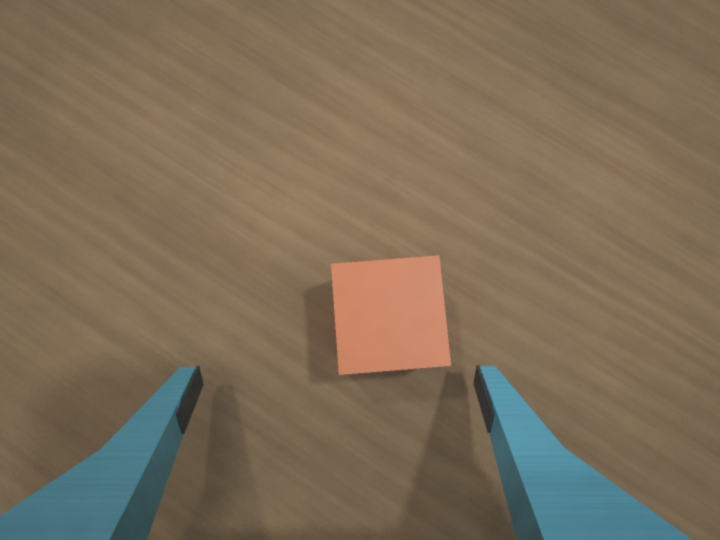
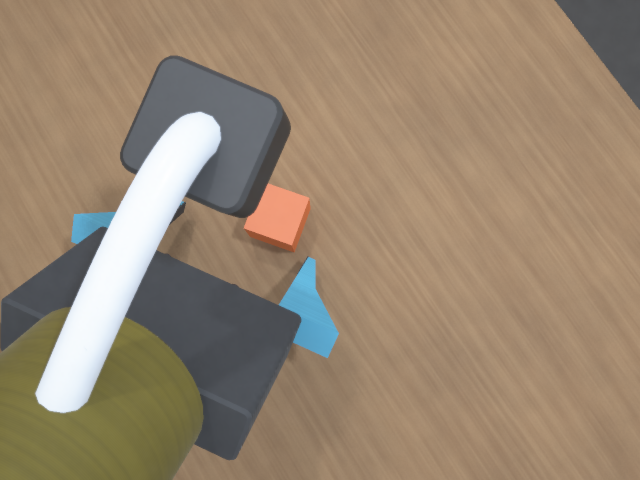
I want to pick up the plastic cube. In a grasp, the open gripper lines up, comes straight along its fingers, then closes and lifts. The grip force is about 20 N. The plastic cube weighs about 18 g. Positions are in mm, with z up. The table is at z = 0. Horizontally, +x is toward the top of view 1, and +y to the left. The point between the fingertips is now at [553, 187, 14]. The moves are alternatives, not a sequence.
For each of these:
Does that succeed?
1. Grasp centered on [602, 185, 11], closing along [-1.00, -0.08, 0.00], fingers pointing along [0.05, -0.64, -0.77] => No
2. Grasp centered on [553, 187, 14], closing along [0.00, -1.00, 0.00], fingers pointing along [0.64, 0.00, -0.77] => No
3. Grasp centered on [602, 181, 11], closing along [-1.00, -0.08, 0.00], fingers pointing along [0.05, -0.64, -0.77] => No
